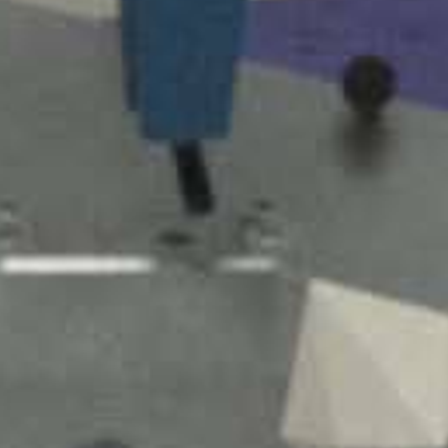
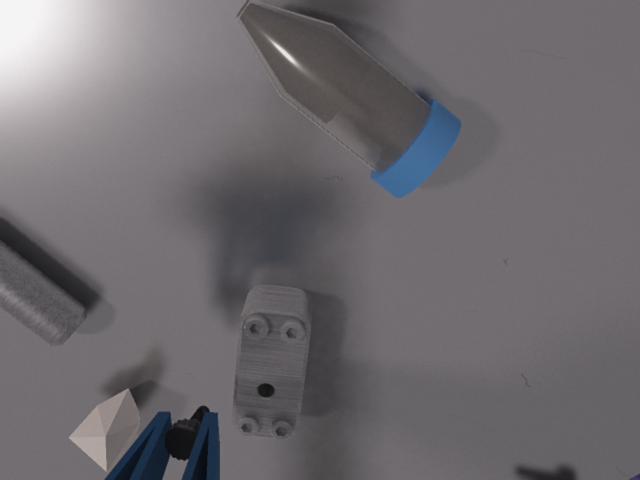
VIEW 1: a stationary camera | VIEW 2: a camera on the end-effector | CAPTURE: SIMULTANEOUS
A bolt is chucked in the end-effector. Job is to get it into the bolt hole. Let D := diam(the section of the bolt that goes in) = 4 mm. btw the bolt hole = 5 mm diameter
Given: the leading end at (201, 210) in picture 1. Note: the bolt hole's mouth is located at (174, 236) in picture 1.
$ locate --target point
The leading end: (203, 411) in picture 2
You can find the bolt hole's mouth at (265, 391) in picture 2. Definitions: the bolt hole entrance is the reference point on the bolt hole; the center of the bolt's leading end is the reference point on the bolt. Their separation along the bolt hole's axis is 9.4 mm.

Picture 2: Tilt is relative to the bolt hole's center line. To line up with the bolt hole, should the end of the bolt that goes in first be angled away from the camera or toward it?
toward
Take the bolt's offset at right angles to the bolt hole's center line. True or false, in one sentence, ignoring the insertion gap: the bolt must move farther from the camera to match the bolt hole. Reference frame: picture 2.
False, it must not move farther from the camera.
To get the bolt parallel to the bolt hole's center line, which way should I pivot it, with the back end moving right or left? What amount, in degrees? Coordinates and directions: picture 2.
7 deg right
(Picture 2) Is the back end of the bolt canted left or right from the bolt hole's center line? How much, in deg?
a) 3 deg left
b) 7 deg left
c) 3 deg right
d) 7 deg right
b
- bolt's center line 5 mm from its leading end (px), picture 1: (192, 175)
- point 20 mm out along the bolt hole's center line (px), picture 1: (178, 91)
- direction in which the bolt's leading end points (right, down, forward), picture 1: [0.18, 0.94, 0.30]
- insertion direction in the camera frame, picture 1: [-0.05, 0.98, 0.19]
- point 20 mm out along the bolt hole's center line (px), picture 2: (258, 435)
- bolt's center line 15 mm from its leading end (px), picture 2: (188, 434)
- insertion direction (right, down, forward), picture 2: [0.02, -0.35, 0.94]
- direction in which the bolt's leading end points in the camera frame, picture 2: [0.07, -0.10, 0.99]
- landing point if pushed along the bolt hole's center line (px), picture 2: (209, 392)
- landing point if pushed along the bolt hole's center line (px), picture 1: (199, 281)
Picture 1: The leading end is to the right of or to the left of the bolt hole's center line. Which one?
right
